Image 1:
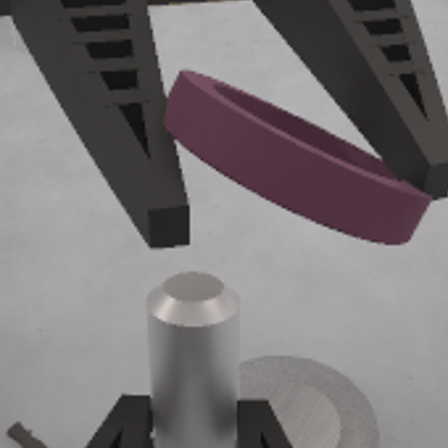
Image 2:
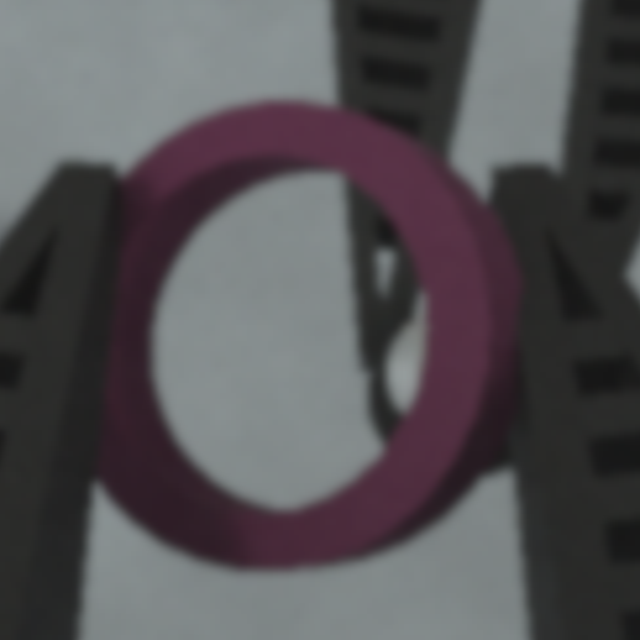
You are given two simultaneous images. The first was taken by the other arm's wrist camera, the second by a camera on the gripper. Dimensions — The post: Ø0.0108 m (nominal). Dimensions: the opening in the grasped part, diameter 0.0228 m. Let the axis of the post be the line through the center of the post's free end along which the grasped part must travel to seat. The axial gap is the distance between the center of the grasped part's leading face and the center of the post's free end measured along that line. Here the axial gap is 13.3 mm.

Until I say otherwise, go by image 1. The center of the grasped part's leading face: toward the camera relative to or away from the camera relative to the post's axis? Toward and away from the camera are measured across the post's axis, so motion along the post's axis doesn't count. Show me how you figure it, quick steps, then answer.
Leading end at [285, 176], post at [193, 286]
Gap along the axis ≈ 13.3 mm
Pushed straight on, it lands at [279, 281]
Its miss has a component of 6.2 px away from the camera
Scale that way ≈ 4.36 px/mm
Offset = 6.2 / 4.36 = 1.4 mm
=> Away

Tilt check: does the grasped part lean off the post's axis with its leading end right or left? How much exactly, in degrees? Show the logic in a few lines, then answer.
Leading end at [285, 176]
10 mm back along its center line: [327, 93]
If it were straight, that would be at [288, 85]
The difference has a component of 40.6 px right
At about 9.42 px/mm, that's 40.6 / 9.42 = 4.3 mm
Its tail end leans asin(4.3 / 10) = 25° that way, so its leading end points left
=> 25° left

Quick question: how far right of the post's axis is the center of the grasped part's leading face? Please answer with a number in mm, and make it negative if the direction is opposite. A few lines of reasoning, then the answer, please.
Leading end at [285, 176], post at [193, 286]
Gap along the axis ≈ 13.3 mm
Pushed straight on, it lands at [279, 281]
Its miss has a component of 86.8 px right
Scale that way ≈ 8.84 px/mm
Offset = 86.8 / 8.84 = 9.8 mm
=> 9.8

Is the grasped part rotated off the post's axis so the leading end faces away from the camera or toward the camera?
Toward
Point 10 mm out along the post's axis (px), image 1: [192, 207]
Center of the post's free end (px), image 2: [463, 368]
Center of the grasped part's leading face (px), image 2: [300, 340]
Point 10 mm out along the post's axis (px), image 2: [464, 355]
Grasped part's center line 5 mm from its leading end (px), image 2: [252, 332]
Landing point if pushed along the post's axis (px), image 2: [321, 360]
